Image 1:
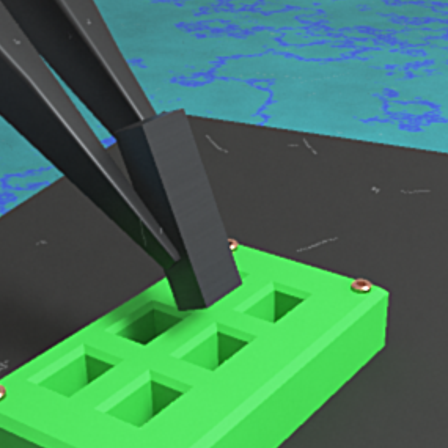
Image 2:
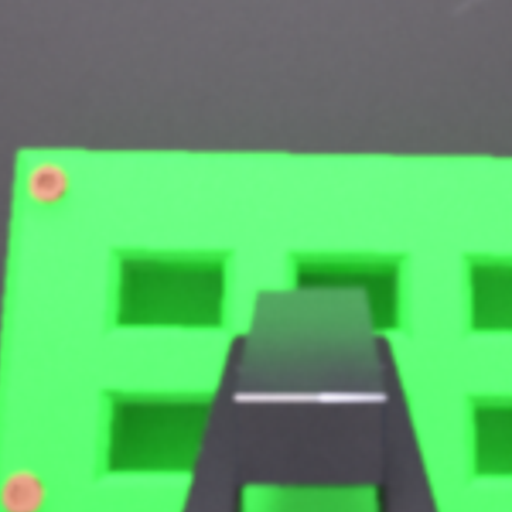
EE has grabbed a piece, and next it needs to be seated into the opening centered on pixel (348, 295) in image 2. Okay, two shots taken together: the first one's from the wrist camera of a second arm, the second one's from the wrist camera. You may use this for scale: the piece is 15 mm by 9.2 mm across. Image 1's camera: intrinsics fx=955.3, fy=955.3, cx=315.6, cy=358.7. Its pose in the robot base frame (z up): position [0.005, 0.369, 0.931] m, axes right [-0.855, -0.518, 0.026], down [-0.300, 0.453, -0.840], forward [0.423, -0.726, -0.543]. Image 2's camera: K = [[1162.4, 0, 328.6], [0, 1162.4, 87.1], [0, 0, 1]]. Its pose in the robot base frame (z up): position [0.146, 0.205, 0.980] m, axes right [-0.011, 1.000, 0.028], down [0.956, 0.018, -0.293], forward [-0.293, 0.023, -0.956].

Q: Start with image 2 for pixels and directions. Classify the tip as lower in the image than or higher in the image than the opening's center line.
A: lower
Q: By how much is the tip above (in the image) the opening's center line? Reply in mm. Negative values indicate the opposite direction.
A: -4.6
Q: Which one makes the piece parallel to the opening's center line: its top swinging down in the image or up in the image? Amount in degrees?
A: up, 21.4°
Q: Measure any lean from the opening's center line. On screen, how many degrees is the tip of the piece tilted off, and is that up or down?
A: 21.4°, up
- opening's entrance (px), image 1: (214, 345)
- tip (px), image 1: (211, 297)
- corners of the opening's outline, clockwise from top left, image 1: (177, 353), (216, 325), (249, 337), (211, 366)
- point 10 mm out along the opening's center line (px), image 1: (213, 309)
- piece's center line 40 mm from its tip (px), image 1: (155, 137)
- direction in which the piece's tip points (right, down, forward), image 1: [0.28, 0.89, 0.35]
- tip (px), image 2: (310, 320)
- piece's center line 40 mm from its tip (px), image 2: (310, 427)
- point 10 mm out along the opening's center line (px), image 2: (351, 286)
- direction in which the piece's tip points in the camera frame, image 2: [-0.02, -0.08, 1.00]
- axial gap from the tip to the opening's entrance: 9.2 mm
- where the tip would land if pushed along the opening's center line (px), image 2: (309, 326)
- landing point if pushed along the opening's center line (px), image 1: (212, 330)
